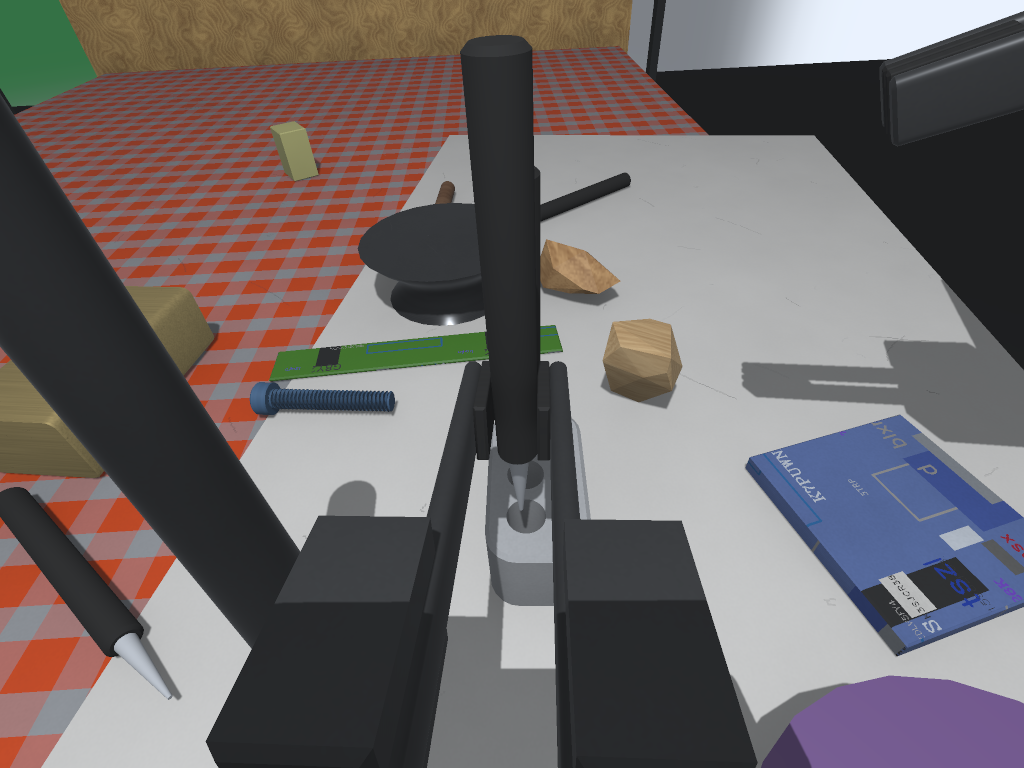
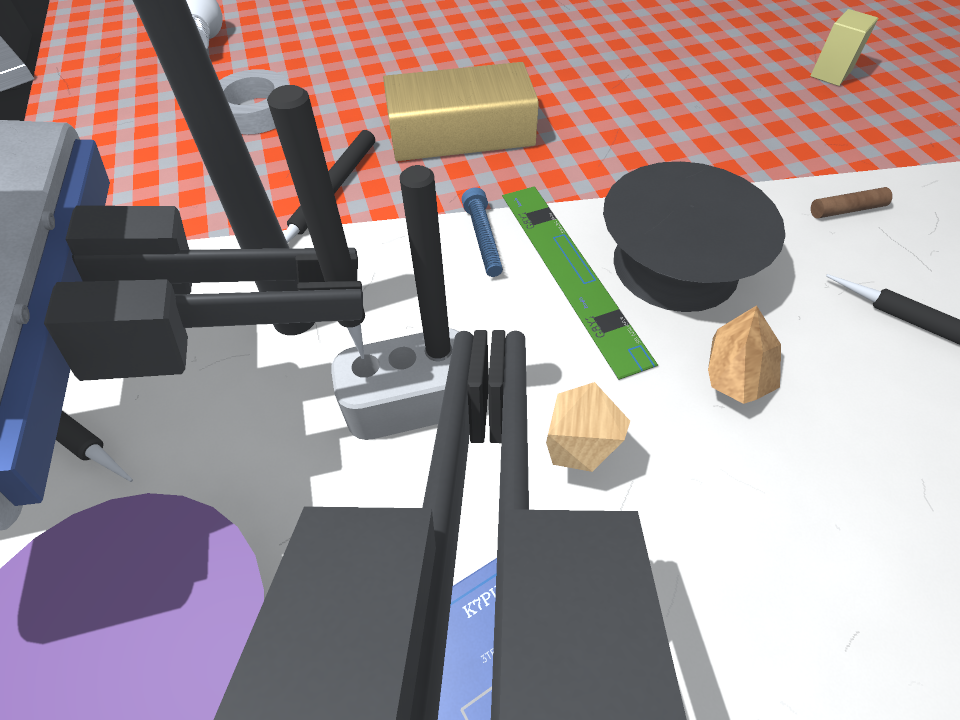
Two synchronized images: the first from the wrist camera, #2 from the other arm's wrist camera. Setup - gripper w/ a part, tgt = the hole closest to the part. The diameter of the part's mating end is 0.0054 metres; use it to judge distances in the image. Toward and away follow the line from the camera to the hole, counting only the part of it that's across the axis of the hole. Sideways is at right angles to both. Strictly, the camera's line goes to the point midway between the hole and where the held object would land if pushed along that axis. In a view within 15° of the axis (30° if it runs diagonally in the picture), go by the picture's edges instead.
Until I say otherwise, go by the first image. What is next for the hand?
It's lined up and straight, so slide it straight in.
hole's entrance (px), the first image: x=526, y=516
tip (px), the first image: x=521, y=508
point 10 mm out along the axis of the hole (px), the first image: x=525, y=493
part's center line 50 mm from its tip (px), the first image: x=512, y=356
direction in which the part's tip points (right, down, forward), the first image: [0.04, 0.74, 0.67]
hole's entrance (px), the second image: x=365, y=365
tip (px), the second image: x=363, y=357
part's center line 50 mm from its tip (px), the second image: x=334, y=258
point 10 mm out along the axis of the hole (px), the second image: x=360, y=349
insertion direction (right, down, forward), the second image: [0.01, 0.58, 0.81]
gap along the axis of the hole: 4 mm
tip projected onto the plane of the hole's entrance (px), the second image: x=364, y=363
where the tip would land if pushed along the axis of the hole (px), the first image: x=521, y=516
